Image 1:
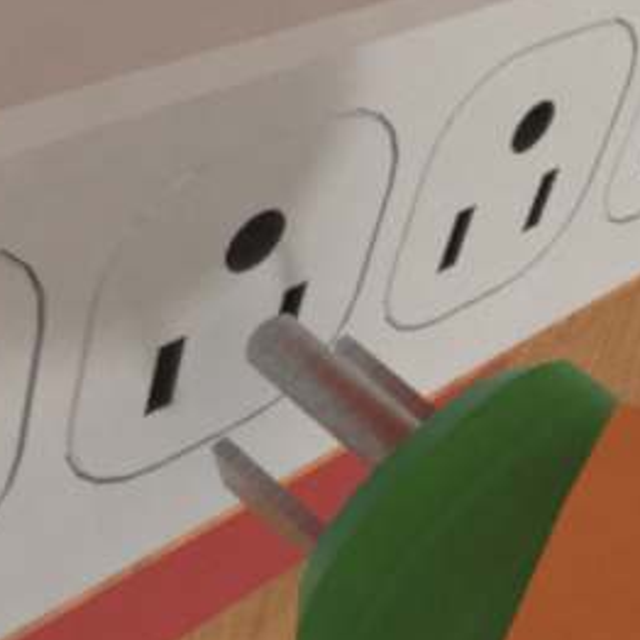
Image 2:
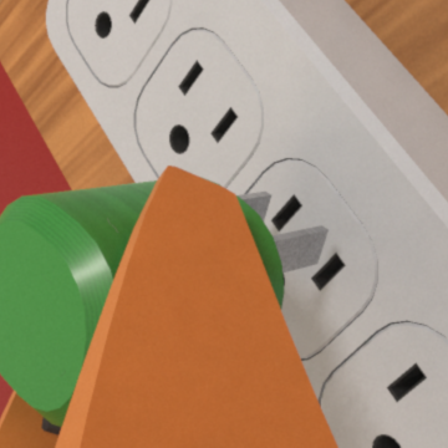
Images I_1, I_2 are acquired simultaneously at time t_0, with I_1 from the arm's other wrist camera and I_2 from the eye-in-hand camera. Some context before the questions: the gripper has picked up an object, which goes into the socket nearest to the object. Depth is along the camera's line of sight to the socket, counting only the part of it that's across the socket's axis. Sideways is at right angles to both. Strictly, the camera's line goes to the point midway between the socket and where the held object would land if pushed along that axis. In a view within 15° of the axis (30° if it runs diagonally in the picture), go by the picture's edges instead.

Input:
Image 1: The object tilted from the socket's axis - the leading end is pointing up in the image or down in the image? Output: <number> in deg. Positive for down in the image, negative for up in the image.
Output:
0
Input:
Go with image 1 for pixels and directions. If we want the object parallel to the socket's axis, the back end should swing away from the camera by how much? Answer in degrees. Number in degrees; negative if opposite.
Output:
0
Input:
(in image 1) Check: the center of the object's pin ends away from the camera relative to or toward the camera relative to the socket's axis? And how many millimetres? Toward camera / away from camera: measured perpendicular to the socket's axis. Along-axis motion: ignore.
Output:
2 mm away
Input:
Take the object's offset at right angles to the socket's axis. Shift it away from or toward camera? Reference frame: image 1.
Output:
Toward
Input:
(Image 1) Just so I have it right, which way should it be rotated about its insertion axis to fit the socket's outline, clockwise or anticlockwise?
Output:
Clockwise
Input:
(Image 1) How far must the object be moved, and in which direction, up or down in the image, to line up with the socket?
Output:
3 mm up
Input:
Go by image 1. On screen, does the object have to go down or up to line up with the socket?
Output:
Up
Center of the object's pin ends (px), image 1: (274, 374)
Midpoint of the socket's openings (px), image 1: (240, 298)
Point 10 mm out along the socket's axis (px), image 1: (330, 374)
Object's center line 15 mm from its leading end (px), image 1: (411, 491)
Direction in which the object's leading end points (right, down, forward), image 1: [-0.77, -0.57, 0.30]
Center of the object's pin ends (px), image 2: (283, 253)
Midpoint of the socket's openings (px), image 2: (290, 259)
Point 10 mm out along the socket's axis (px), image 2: (253, 268)
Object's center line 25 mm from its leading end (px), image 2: (178, 277)
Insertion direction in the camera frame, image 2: [0.71, -0.01, 0.70]
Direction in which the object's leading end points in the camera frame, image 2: [0.71, -0.01, 0.70]
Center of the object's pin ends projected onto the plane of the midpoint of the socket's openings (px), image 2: (303, 248)
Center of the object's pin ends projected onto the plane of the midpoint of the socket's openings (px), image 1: (228, 334)
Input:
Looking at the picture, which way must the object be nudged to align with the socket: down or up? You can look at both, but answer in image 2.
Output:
Down
